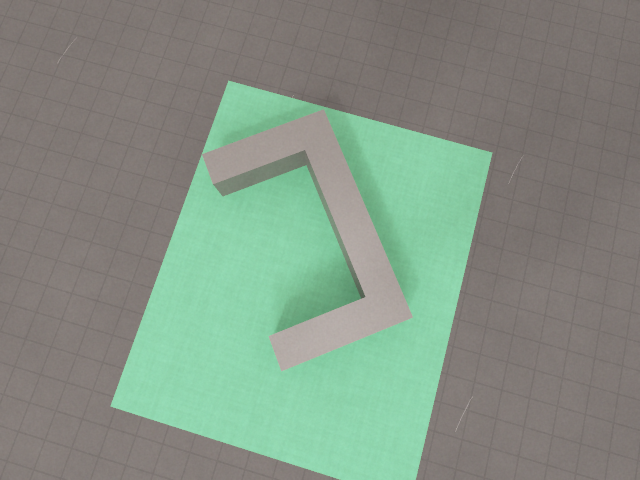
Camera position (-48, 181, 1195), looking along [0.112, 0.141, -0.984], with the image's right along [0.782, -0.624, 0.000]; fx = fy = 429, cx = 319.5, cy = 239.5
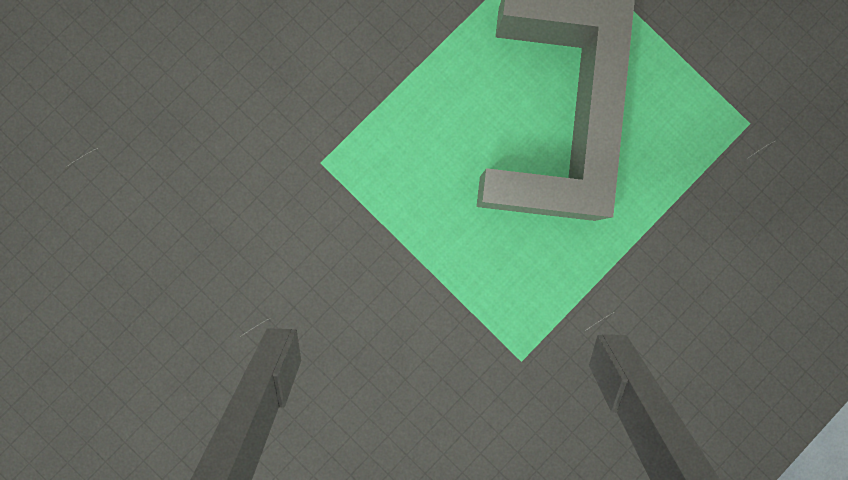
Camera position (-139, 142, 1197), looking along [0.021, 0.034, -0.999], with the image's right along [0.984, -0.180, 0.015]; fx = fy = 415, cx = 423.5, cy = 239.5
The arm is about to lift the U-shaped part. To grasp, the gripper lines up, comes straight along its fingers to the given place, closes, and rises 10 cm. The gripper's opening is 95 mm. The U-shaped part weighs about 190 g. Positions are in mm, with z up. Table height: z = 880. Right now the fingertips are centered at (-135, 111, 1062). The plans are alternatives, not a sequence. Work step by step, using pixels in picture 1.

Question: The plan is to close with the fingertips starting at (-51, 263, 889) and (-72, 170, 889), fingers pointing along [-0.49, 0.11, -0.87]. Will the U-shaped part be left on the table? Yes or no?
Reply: Open fingertips: (246, 232) and (303, 353)
Their height above the table: 9 mm
Way in: a finger hits the U-shaped part at (333, 350).
Answer: Yes

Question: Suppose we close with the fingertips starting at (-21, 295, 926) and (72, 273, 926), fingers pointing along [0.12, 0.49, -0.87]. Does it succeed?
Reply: Open fingertips: (245, 155) and (373, 99)
Their height above the table: 46 mm
Way in: clear.
Between the pads: nothing. They close 14 mm short of it.
Answer: No

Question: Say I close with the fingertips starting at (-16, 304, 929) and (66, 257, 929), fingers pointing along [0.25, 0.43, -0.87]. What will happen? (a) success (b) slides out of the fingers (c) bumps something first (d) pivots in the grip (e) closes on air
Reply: Open fingertips: (241, 140) and (383, 120)
Their height above the table: 49 mm
Way in: clear.
Between the pads: nothing. They close 17 mm short of it.
Answer: e

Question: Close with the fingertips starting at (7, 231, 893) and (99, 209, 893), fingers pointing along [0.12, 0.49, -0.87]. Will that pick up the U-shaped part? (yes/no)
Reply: Open fingertips: (336, 215) and (452, 162)
Their height above the table: 13 mm
Way in: a finger hits the U-shaped part at (340, 235).
Answer: no
